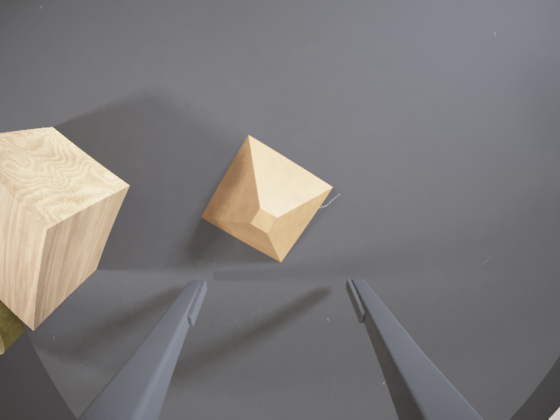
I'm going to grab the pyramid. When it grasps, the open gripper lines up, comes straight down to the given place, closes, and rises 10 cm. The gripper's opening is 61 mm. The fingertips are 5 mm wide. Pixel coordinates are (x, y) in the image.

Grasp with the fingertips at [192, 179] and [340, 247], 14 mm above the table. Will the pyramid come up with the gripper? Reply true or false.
false
